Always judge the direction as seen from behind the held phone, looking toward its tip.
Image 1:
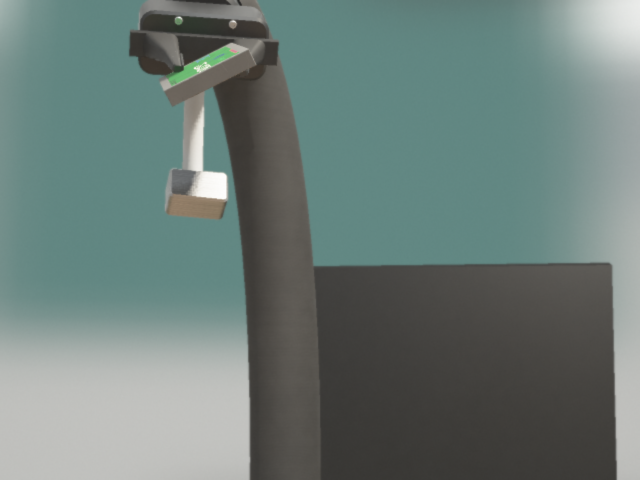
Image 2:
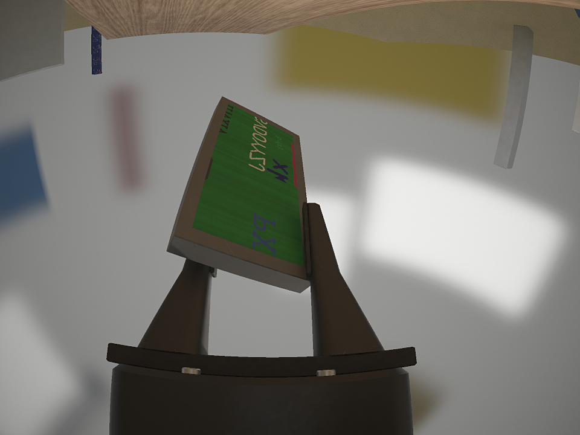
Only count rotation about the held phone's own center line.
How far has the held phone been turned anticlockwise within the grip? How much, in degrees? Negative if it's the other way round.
-30
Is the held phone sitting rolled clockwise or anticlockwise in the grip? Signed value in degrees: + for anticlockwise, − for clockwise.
-30
